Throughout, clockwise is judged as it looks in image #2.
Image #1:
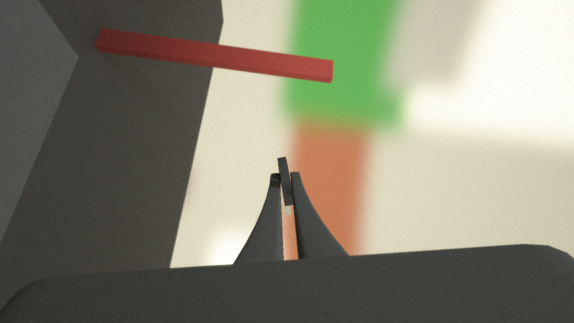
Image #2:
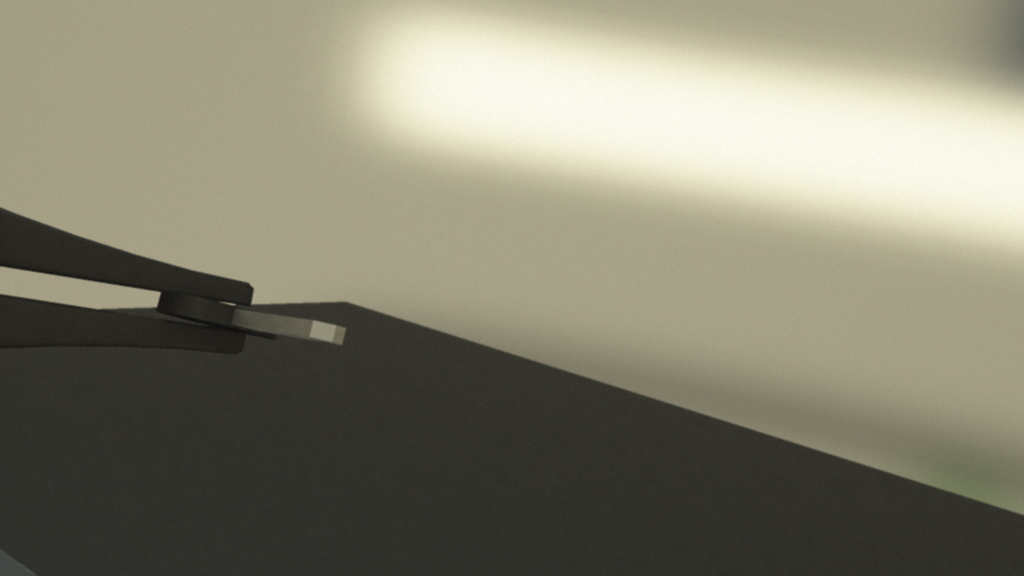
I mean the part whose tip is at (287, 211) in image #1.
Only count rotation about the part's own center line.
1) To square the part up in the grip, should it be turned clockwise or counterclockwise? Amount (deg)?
6° counterclockwise
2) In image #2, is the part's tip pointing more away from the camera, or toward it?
toward
